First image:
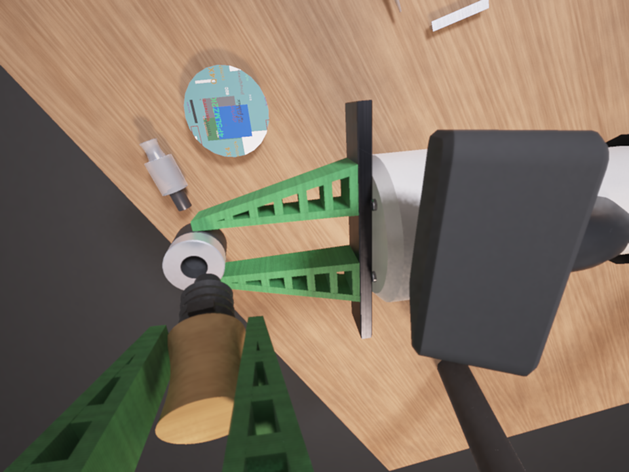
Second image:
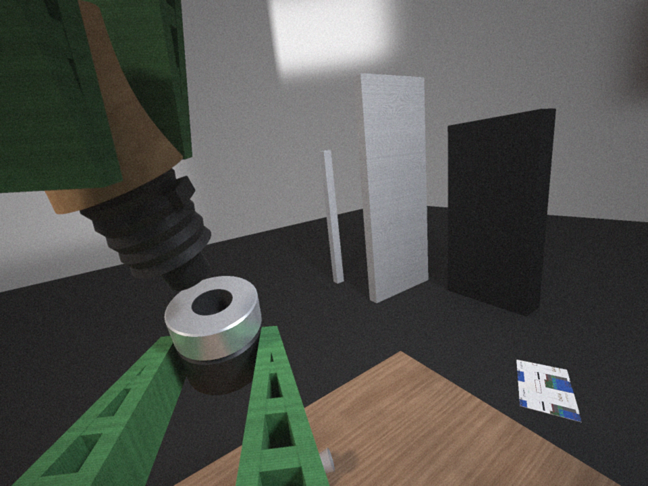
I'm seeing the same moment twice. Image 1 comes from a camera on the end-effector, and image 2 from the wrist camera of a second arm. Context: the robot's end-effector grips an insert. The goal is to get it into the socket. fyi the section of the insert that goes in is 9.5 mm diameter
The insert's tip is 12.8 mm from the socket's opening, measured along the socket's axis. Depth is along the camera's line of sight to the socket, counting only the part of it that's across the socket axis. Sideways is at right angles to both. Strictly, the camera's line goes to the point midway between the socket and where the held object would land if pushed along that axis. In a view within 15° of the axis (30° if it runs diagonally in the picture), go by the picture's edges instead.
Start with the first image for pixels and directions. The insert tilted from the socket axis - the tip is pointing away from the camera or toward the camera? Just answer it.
toward

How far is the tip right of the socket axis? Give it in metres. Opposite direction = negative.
0.006

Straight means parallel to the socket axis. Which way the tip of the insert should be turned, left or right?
It should be turned to the right.

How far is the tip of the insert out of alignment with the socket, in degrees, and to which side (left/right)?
9 degrees, left
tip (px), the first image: (207, 282)
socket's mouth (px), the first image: (194, 267)
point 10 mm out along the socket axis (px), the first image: (190, 280)
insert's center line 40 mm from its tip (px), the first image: (207, 391)
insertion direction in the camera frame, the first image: [-0.22, -0.37, 0.90]
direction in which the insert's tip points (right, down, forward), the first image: [-0.28, -0.59, 0.76]
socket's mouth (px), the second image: (212, 301)
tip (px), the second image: (191, 276)
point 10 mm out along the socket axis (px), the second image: (203, 270)
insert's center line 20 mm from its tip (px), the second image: (136, 199)
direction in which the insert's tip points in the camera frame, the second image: [0.29, 0.80, 0.53]
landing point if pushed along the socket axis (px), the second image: (204, 318)
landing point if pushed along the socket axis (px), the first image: (210, 265)
